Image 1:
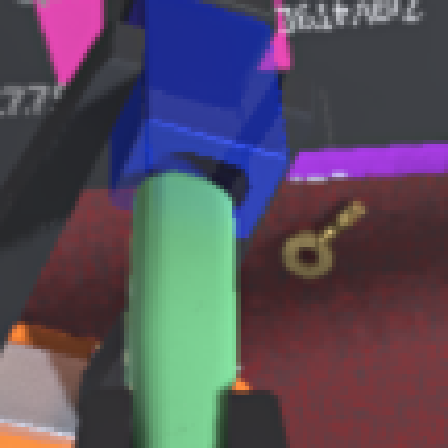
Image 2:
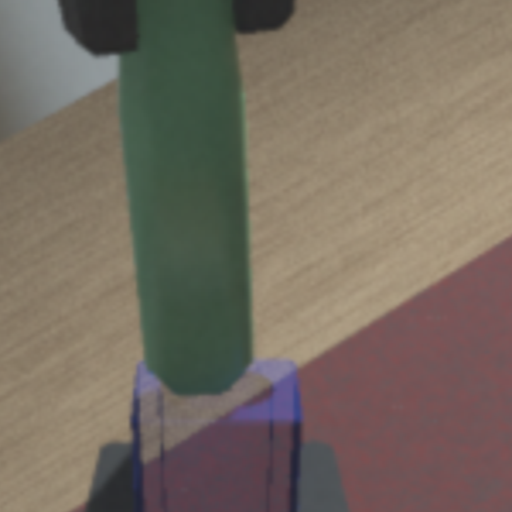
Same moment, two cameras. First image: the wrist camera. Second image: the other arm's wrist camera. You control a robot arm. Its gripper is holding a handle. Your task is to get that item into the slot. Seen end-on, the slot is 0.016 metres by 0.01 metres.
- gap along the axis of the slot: 1 mm
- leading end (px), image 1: [183, 188]
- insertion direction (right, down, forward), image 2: [0.02, 0.81, 0.58]
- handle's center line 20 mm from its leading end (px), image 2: [191, 246]
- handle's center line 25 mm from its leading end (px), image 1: [182, 300]

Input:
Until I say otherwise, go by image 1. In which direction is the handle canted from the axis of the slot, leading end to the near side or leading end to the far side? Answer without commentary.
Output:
far side

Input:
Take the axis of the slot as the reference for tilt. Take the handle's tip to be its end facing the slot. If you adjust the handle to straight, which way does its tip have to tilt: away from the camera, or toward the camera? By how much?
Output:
Toward the camera, 2 degrees
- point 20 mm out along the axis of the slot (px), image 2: [216, 250]
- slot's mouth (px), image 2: [216, 388]
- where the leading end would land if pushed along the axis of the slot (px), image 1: [183, 184]
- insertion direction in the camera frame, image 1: [0.00, -0.78, 0.63]
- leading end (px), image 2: [201, 386]

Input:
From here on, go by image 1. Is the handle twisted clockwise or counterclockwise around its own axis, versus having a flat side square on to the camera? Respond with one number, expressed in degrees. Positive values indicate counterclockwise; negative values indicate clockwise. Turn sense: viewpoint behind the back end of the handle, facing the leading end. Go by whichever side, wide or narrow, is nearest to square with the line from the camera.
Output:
-18
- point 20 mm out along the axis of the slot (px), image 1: [204, 273]

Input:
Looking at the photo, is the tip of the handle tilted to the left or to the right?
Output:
To the right.

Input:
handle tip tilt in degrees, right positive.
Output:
2
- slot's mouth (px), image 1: [198, 183]
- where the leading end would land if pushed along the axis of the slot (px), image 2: [201, 391]

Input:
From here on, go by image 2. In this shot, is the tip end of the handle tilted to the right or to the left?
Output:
It's tilted to the right.

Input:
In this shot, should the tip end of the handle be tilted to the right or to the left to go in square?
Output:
It should be tilted to the left.
